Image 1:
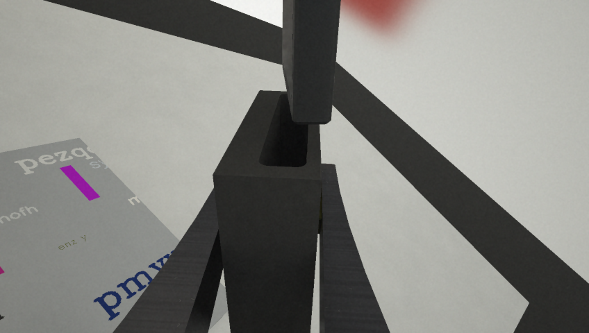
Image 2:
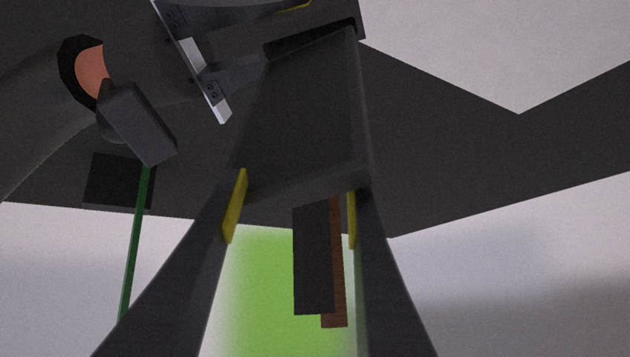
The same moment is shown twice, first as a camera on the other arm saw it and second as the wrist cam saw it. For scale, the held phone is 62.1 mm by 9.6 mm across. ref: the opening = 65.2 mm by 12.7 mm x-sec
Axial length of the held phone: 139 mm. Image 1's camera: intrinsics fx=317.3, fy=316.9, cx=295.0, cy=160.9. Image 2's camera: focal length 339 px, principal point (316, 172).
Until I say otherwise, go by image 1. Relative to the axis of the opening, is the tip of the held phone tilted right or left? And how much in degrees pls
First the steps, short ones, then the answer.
Tip at (300, 90)
20 mm back along its center line: (302, 24)
If it were straight, that would be at (302, 24)
The difference has a component of 0.2 px left
At about 3.35 px/mm, that's 0.2 / 3.35 = 0.1 mm
Its rear end leans asin(0.1 / 20) = 0° that way
Answer: 0°
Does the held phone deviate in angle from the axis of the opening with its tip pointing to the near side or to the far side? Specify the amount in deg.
0°
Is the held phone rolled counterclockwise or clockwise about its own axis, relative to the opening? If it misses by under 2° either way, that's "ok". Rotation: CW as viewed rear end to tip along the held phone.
counterclockwise
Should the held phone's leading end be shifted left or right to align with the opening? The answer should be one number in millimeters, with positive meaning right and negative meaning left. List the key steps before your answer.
Tip at (300, 90), opening at (290, 120)
Gap along the axis ≈ 10.8 mm
Pushed straight in, it lands at (299, 121)
Its miss has a component of 9.5 px right
Scale that way ≈ 2.9 px/mm
Offset = 9.5 / 2.9 = 3.3 mm
Answer: -3.3
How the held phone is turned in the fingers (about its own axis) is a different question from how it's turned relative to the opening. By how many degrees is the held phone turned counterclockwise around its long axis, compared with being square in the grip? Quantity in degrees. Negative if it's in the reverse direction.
26
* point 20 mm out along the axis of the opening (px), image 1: (291, 61)
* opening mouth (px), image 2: (309, 39)
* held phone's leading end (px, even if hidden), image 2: (309, 50)
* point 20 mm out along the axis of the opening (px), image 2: (307, 51)
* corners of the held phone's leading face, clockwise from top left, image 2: (267, 63), (350, 25), (355, 37), (272, 72)
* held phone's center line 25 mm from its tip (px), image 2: (307, 66)
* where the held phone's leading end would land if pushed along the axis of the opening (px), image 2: (310, 44)
